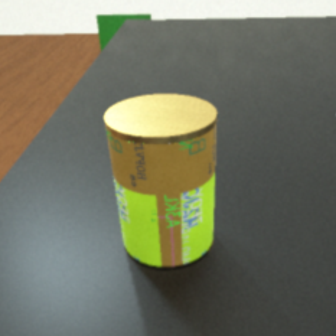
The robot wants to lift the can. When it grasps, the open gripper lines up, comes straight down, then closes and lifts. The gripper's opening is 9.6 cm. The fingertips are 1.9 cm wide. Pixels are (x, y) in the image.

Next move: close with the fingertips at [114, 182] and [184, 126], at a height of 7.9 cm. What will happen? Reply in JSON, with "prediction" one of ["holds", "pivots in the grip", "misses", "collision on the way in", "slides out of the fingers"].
{"prediction": "holds"}
